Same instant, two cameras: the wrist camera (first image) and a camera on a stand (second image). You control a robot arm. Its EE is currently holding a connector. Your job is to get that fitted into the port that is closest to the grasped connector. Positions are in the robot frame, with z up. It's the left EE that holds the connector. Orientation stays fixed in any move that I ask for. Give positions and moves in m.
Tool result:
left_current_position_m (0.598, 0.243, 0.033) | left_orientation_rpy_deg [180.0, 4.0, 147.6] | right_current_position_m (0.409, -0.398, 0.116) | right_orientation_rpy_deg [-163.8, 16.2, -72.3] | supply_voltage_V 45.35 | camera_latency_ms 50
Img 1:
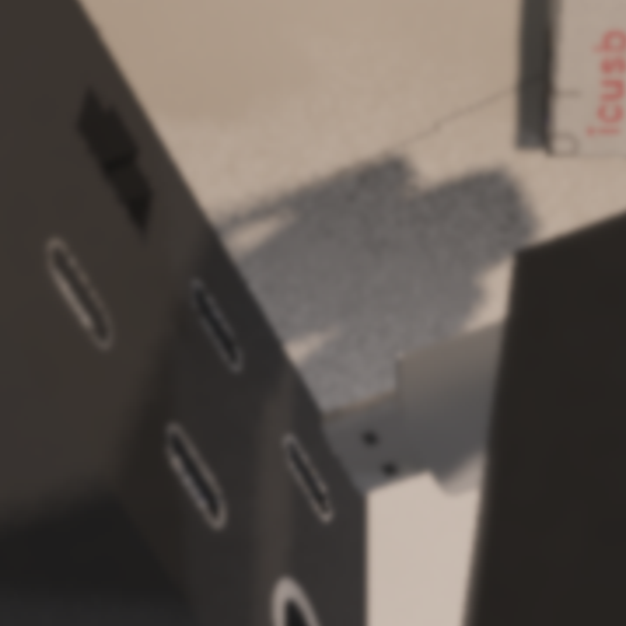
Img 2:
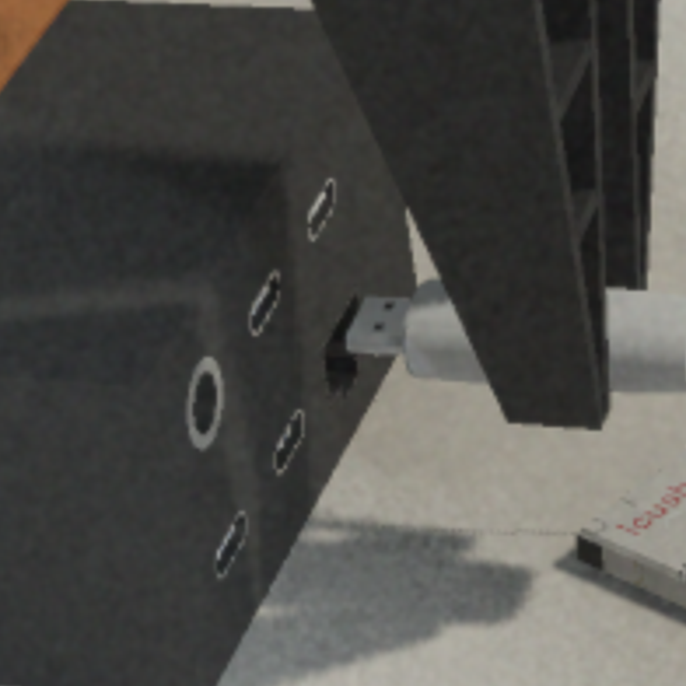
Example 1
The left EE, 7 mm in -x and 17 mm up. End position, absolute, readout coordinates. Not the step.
(0.591, 0.243, 0.050)
